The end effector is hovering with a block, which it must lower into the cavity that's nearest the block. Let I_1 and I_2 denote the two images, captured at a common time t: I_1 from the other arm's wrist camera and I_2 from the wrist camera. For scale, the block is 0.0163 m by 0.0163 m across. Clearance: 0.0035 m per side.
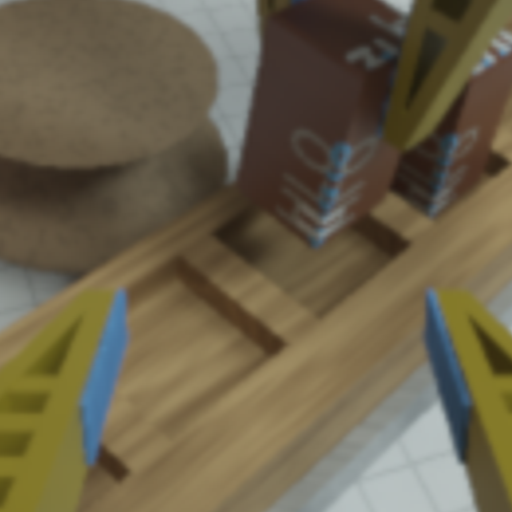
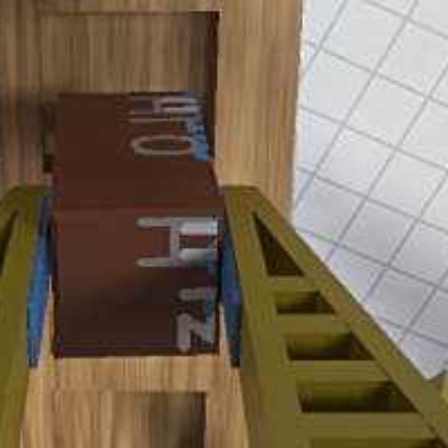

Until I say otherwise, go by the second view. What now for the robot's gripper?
Swing the block's back end 2.3° left and 2.1° to the far side, pivoting on its tip. Shift the block 2.9 mm to the near side. Then push it straight in.
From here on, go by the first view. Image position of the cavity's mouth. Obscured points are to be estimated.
(312, 238)
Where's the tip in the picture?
(309, 197)
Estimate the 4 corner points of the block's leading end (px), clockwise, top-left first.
(239, 190), (305, 149), (377, 203), (313, 249)
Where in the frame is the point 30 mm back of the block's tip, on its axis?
(352, 34)
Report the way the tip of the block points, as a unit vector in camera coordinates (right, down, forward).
[-0.17, 0.70, 0.69]
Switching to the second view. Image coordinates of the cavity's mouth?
(128, 95)
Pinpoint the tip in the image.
(126, 152)
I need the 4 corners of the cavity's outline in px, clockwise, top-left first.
(36, 11), (219, 11), (213, 174), (43, 174)
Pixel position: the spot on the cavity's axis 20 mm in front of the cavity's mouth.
(127, 163)
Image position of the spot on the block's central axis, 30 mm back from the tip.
(136, 277)
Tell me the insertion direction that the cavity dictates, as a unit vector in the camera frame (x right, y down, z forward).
[0.00, -0.39, 0.92]
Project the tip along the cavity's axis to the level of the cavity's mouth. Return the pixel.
(126, 115)
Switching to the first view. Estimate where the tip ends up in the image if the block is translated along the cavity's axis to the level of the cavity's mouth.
(299, 247)
